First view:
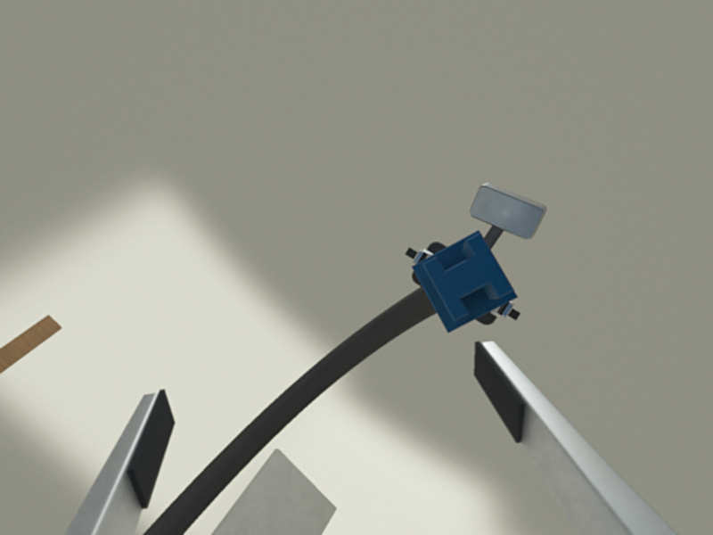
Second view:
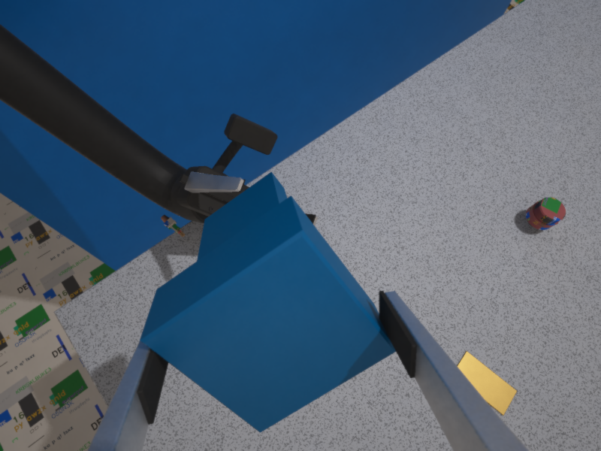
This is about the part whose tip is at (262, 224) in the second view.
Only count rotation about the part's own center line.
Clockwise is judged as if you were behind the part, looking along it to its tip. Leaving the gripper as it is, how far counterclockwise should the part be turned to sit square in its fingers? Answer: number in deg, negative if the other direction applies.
-30
